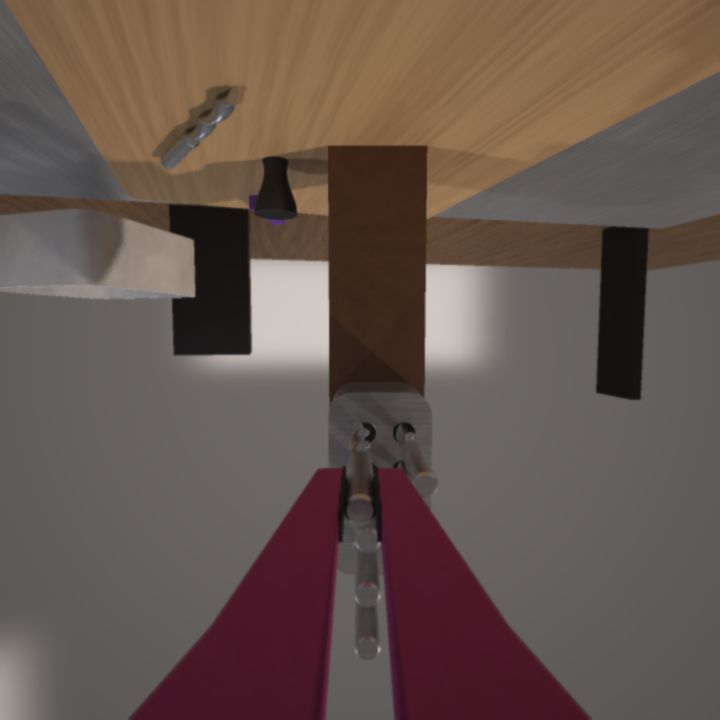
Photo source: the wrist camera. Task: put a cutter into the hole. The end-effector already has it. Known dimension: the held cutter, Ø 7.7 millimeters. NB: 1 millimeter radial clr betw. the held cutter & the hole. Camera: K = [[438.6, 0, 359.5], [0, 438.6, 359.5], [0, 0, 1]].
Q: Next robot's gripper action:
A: Move the cutter 2.3 mm to the right and 2.8 mm toward the bottom of the picture. Then slide it straight in.
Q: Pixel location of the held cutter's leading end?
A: [359, 428]
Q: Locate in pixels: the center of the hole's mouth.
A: [365, 433]
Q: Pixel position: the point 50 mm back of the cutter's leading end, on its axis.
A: [359, 465]
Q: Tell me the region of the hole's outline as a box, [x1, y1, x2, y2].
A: [354, 422, 376, 444]
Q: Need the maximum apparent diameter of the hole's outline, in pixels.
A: 22 px
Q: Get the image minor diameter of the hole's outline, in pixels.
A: 22 px
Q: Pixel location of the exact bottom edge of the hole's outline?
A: [365, 444]
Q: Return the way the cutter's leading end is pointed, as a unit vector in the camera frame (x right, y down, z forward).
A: [0.00, -0.07, 1.00]
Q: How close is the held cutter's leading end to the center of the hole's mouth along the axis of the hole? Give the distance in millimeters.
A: Can't tell exactly from nearly end-on: about 0 to 8 mm. A side view would settle it.
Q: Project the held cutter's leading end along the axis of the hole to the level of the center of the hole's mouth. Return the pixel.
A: [359, 427]
